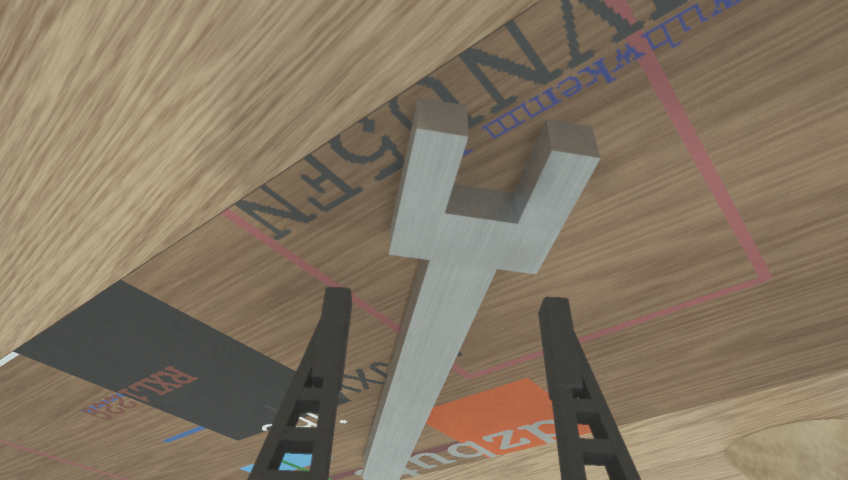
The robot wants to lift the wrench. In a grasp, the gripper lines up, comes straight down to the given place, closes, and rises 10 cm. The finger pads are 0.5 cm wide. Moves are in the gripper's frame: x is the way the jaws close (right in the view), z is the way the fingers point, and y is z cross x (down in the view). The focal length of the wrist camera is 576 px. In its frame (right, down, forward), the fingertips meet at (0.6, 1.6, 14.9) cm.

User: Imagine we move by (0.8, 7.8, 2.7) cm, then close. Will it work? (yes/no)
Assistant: yes
